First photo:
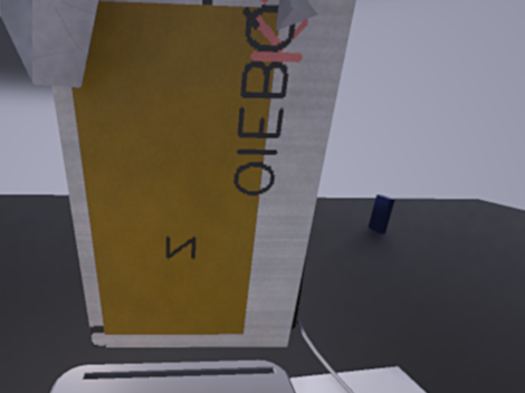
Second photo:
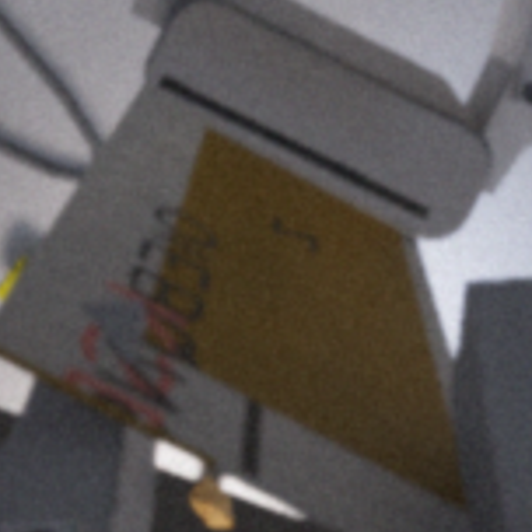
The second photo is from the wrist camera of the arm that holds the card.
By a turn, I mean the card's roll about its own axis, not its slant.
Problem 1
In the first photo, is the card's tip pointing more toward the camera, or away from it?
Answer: Away
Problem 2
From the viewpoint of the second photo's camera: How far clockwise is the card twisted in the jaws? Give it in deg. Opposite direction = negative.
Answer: 31
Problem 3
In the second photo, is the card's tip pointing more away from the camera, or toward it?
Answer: Away
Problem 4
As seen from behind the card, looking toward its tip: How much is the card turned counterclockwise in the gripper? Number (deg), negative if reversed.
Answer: -31
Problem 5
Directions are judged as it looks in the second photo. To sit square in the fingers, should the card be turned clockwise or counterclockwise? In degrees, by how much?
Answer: 31° counterclockwise
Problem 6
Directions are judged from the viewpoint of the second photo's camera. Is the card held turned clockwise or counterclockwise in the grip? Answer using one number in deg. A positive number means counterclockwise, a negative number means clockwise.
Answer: -31
